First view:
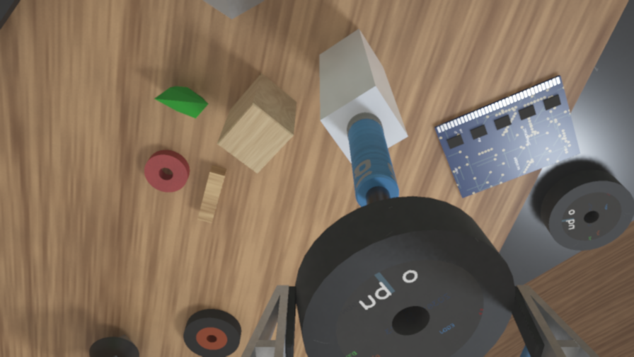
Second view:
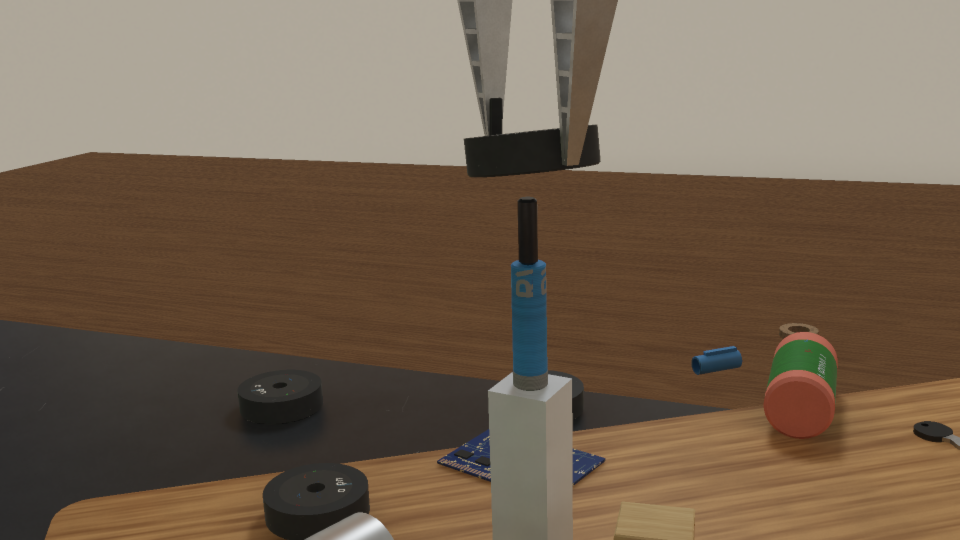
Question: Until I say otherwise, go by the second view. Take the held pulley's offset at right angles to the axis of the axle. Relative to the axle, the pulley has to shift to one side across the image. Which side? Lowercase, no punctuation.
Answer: left

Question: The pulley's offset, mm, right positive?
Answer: 2.7 mm

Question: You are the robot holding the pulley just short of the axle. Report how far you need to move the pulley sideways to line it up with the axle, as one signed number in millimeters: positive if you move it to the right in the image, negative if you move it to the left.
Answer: -2.7 mm

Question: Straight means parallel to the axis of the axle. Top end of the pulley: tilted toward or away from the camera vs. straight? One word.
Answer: away

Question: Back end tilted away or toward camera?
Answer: away

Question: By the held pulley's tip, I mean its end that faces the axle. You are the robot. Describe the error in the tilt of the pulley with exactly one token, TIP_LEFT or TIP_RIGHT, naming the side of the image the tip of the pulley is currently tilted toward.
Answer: TIP_RIGHT

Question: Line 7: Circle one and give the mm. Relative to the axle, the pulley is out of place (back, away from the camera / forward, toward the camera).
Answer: Back, away from the camera, 2.2 mm

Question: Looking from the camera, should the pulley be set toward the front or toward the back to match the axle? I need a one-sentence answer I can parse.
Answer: It should be set toward the front.
